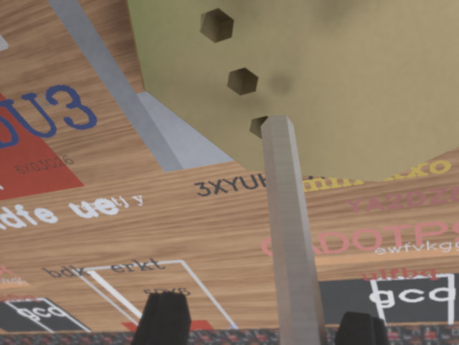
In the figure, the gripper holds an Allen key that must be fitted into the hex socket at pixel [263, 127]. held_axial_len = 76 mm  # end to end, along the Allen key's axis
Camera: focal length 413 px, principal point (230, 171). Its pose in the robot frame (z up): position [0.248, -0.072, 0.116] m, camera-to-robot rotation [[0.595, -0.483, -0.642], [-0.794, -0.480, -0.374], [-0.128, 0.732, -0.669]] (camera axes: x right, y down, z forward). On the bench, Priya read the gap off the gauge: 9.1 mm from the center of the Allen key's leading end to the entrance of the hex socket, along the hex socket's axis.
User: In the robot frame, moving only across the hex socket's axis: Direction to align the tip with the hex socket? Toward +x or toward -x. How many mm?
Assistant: -x, 9.9 mm
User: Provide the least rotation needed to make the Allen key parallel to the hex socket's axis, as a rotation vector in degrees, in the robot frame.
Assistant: [-9, -2, 0]
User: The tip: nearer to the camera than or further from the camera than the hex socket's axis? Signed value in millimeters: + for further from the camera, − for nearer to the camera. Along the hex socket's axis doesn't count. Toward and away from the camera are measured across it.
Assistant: -9.6
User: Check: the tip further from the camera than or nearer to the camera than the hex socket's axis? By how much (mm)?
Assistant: nearer, 9.6 mm
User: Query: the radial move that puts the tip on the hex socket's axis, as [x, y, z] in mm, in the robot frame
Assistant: [-9.9, -2.8, 0.0]
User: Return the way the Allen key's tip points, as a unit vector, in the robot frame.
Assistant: [-0.03, 0.16, -0.99]
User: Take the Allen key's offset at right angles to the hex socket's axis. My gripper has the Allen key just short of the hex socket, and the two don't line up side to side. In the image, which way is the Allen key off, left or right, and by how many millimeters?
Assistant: Right, 3.7 mm
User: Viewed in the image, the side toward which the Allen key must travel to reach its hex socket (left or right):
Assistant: Left
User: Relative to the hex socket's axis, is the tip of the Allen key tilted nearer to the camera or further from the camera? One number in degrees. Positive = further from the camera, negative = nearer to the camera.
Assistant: -4
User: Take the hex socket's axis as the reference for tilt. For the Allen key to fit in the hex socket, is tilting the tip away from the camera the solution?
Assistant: Yes
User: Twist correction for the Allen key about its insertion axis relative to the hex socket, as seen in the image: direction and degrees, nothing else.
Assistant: counterclockwise 22°
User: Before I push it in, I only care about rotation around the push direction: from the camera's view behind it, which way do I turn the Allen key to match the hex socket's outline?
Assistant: Counterclockwise
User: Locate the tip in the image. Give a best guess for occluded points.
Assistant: (276, 124)
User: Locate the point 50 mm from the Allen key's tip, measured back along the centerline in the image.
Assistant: (299, 304)
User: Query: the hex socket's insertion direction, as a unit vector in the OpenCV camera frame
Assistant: [0.13, -0.73, 0.67]
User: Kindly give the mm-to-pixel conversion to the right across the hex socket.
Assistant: 3.3
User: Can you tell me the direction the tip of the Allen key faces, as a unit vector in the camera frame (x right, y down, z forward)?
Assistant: [-0.02, -0.79, 0.62]
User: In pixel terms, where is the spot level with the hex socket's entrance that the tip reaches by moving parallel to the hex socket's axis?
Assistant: (278, 103)
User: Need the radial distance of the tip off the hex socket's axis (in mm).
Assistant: 10.3 mm
